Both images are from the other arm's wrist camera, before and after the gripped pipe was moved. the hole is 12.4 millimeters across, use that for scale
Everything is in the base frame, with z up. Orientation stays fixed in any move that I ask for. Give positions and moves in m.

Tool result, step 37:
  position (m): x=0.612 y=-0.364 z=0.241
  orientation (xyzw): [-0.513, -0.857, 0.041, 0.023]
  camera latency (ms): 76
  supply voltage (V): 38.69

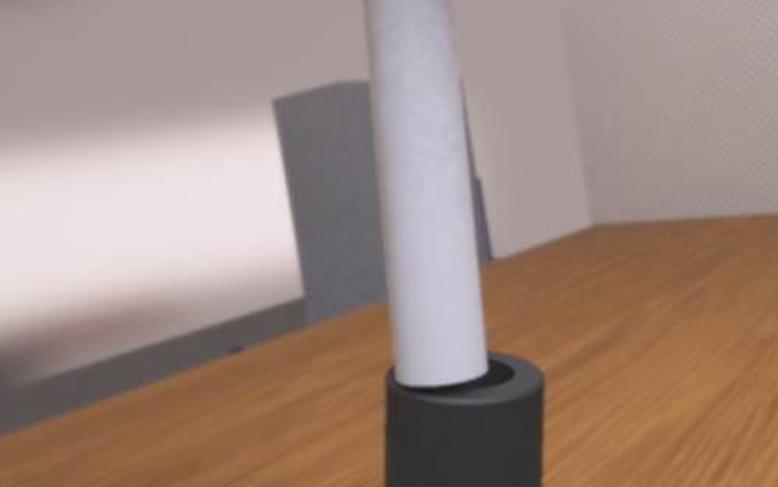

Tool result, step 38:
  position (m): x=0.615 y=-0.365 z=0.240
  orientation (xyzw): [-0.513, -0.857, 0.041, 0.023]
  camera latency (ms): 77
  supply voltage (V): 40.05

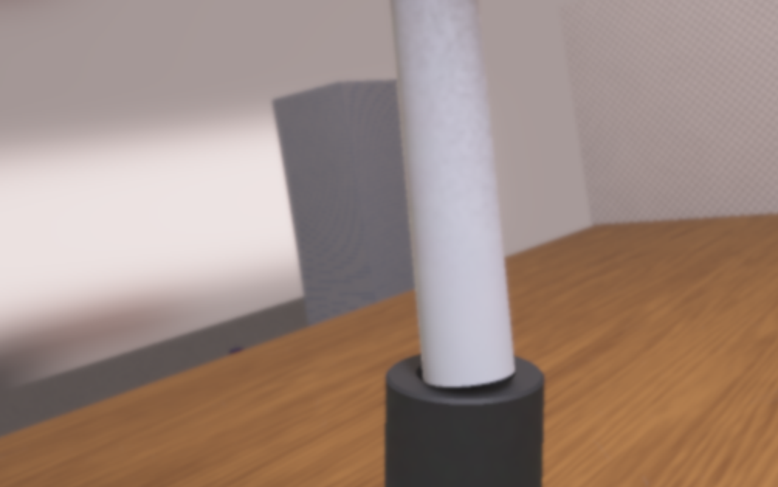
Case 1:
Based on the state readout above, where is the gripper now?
x=0.615 y=-0.365 z=0.240
